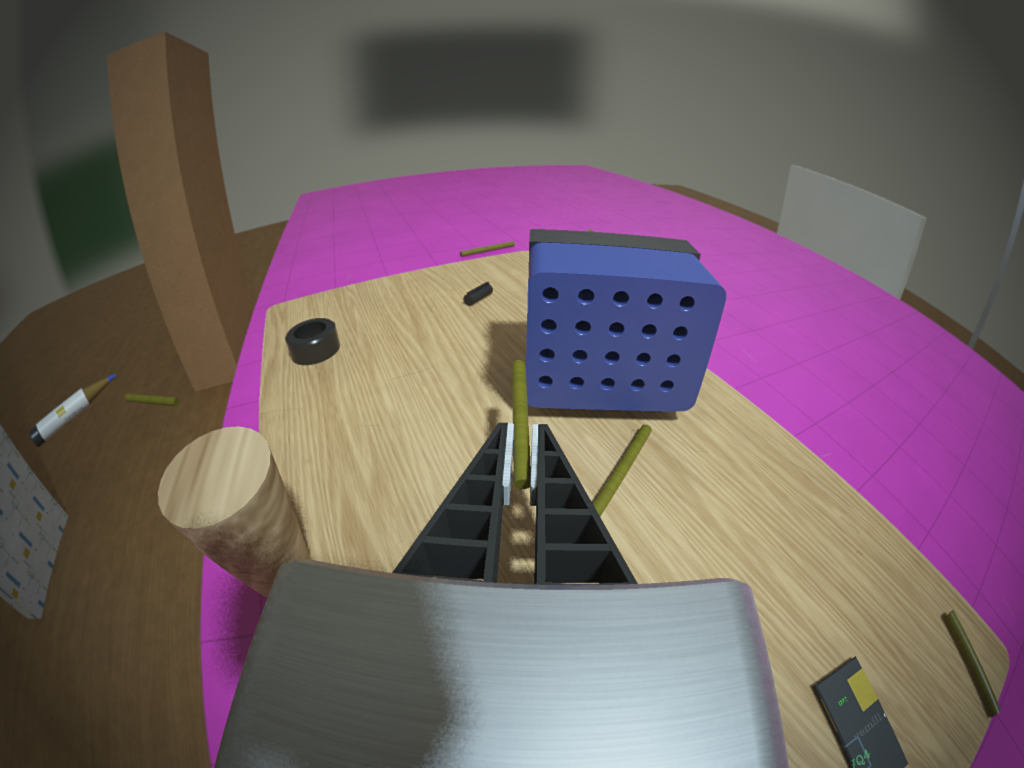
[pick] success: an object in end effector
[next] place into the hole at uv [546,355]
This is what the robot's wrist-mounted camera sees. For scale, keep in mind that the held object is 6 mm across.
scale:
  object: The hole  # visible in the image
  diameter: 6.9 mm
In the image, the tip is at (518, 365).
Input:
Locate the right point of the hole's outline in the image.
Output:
(554, 355)
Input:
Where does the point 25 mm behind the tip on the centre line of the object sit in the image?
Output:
(520, 405)
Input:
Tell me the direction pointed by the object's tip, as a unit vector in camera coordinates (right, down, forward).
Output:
[-0.01, -0.66, 0.75]
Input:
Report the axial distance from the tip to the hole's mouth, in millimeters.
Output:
9.3
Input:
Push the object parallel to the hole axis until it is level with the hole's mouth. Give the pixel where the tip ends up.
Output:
(519, 353)
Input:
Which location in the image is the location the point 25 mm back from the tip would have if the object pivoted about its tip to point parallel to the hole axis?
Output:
(516, 401)
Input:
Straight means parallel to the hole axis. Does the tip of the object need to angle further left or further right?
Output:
Further right
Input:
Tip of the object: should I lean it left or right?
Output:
Right.
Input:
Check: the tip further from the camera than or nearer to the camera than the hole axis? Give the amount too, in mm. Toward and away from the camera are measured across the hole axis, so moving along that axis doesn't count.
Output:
0.4 mm nearer
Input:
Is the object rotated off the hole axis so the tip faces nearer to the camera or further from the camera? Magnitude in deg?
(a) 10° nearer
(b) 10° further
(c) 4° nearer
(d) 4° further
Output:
c
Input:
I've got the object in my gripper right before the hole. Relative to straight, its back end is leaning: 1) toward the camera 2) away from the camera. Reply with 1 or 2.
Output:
2
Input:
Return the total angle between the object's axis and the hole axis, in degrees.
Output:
6
